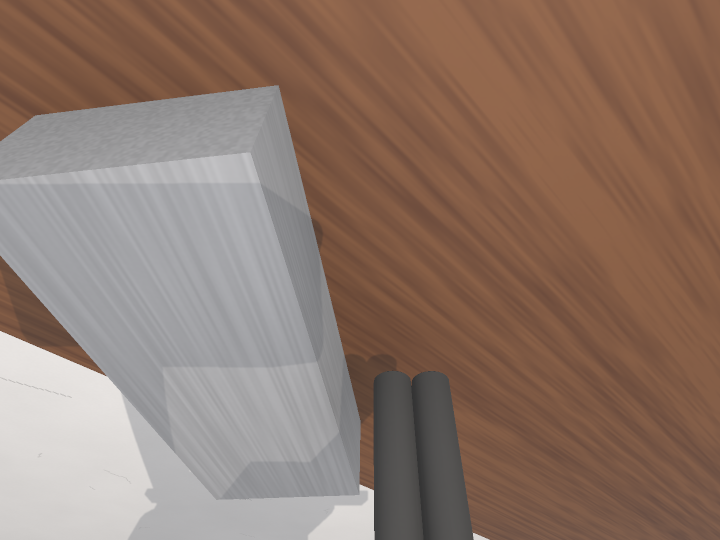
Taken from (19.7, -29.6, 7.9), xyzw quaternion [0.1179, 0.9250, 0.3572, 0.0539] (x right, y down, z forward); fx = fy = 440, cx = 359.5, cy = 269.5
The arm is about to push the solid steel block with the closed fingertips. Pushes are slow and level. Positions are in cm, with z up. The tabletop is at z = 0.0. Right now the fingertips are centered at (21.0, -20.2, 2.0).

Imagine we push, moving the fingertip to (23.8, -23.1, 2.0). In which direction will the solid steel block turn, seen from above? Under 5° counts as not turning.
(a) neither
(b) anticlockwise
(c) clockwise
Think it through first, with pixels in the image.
The push goes from (409, 395) to (254, 340).
In the image, it goes mostly left.
The center of mass is at (238, 353). Projected to the push's height, it's at (231, 379).
The push's line passes above the center of mass.
Pushing left, above the center of mass, turns it counterclockwise.
Answer: b
